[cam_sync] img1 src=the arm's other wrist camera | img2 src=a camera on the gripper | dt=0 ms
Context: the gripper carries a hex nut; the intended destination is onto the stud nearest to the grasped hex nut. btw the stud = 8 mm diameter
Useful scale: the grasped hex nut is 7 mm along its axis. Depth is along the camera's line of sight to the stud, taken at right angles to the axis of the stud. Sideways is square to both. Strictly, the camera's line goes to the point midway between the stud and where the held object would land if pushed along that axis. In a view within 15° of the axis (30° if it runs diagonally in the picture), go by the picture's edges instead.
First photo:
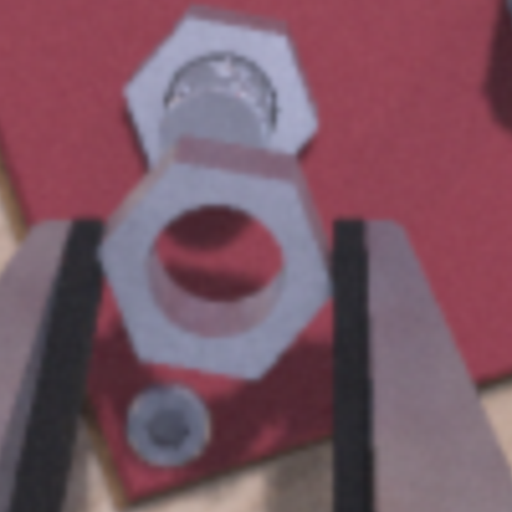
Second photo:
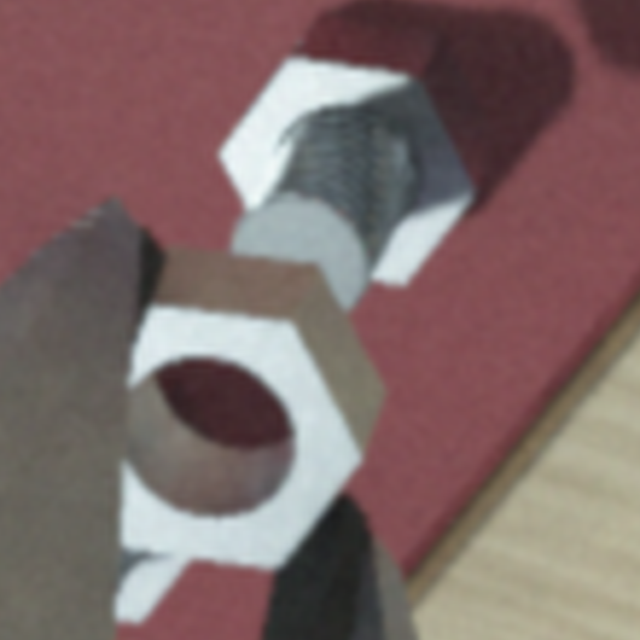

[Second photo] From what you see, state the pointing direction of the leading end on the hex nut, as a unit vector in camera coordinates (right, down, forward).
[0.13, -0.27, 0.95]
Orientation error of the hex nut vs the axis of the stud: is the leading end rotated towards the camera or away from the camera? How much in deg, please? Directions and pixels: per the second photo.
2° away
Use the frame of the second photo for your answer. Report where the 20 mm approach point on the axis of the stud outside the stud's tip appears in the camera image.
(197, 450)
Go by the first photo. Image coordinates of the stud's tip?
(213, 142)
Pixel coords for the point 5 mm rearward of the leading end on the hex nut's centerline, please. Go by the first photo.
(217, 262)
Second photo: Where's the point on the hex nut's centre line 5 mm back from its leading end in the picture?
(216, 419)
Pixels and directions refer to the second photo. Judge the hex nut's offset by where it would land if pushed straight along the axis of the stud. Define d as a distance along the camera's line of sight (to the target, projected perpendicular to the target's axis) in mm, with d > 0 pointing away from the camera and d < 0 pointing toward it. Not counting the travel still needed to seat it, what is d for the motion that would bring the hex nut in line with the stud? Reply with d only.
3.0
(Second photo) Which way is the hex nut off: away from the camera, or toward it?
toward
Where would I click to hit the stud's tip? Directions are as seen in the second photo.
(298, 263)
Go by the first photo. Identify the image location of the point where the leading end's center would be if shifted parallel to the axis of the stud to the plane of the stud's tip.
(233, 178)
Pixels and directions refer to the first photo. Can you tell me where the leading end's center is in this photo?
(221, 238)
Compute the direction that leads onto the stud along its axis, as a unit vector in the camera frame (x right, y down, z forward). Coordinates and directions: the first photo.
[0.00, -0.11, 0.99]
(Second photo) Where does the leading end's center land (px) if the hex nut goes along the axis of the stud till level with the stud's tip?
(320, 219)
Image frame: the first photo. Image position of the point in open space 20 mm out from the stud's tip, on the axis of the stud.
(196, 211)
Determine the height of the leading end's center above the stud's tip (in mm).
16.8
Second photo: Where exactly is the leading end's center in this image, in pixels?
(239, 370)
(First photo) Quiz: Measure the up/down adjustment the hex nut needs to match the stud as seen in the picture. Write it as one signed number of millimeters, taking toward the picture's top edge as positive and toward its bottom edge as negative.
+2.6 mm
